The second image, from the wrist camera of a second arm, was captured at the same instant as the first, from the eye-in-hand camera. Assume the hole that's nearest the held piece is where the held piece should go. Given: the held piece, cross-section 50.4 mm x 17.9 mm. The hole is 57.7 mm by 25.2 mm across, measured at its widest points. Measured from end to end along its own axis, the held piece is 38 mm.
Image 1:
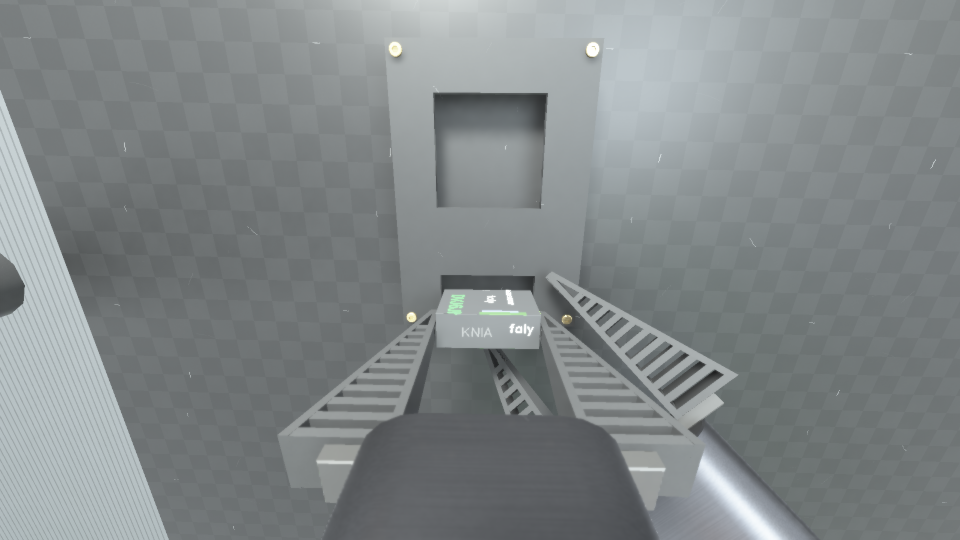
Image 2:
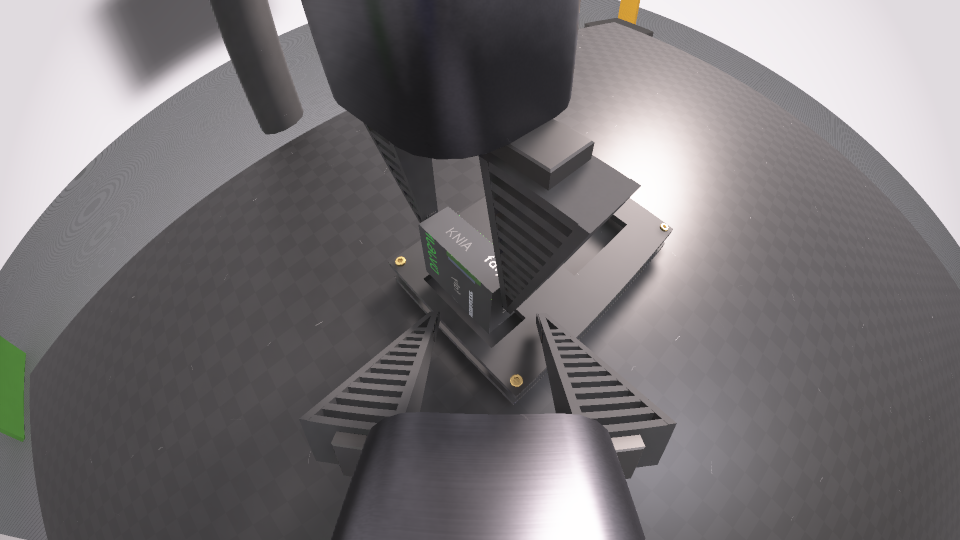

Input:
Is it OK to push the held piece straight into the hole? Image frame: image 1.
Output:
No. Tilt the held piece's tail end 3° to the far side, pivoting on its leading end. Then guide it straight in.
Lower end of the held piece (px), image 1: (487, 304)
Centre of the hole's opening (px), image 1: (487, 294)
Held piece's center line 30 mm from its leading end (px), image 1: (487, 324)
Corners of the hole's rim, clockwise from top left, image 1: (440, 274), (535, 276), (532, 313), (441, 312)
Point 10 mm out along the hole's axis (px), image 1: (487, 301)
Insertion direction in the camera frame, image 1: [0.02, -0.31, 0.95]
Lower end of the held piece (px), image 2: (468, 291)
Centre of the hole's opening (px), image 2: (472, 297)
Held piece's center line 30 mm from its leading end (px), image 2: (468, 256)
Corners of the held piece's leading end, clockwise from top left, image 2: (426, 271), (451, 254), (514, 312), (488, 333)
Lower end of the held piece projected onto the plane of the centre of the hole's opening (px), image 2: (469, 300)
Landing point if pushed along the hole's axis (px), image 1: (487, 297)
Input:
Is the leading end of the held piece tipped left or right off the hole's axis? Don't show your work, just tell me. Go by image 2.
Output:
Left
